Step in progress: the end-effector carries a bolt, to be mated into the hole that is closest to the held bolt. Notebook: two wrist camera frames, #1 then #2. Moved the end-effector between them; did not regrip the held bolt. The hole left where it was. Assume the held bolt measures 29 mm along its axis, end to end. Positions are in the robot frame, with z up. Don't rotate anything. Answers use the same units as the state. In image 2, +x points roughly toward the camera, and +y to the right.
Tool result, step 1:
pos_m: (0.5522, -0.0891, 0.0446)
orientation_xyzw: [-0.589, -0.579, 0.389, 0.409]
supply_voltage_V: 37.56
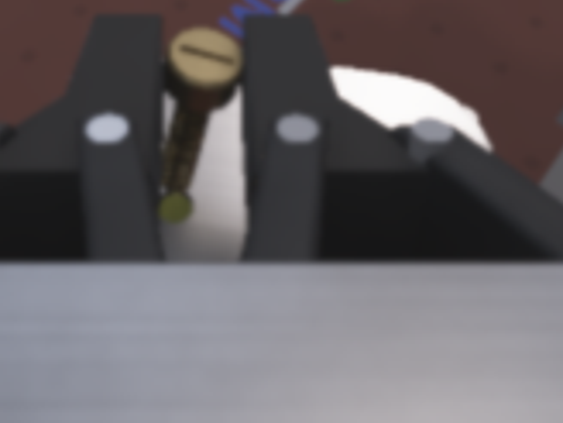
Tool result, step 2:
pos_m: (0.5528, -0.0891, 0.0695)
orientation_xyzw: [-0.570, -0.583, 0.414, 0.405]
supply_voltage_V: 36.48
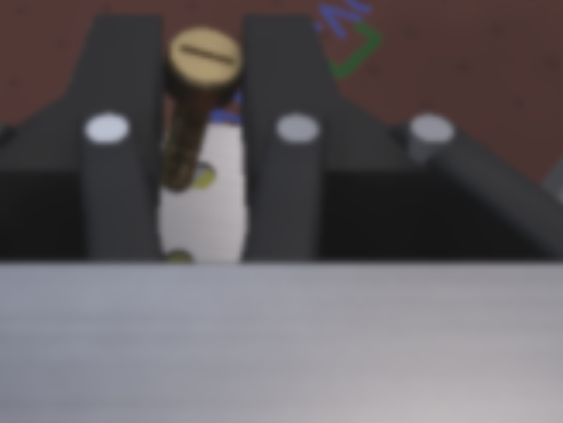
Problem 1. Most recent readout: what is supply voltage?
36.48 V

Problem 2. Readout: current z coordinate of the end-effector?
0.0695

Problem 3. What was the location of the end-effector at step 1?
(0.5522, -0.0891, 0.0446)

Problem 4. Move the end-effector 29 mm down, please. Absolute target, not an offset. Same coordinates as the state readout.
(0.5528, -0.0891, 0.0405)
